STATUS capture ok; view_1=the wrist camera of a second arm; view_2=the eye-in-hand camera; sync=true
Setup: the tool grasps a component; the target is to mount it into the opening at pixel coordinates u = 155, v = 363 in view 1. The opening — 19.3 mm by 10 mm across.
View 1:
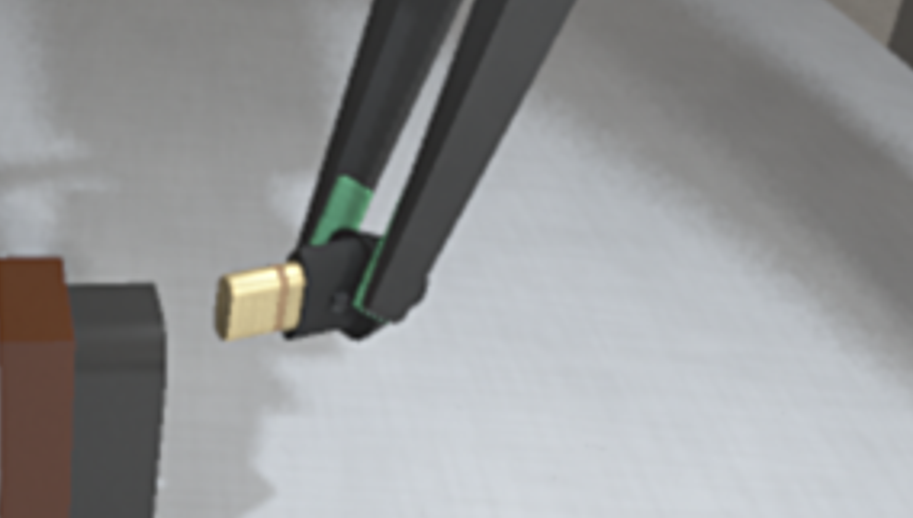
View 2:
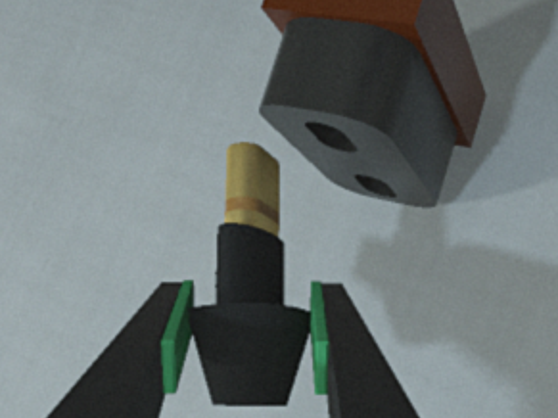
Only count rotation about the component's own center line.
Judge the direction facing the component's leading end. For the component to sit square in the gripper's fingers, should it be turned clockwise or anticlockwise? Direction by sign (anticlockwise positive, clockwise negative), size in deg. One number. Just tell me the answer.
+22

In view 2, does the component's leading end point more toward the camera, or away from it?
away
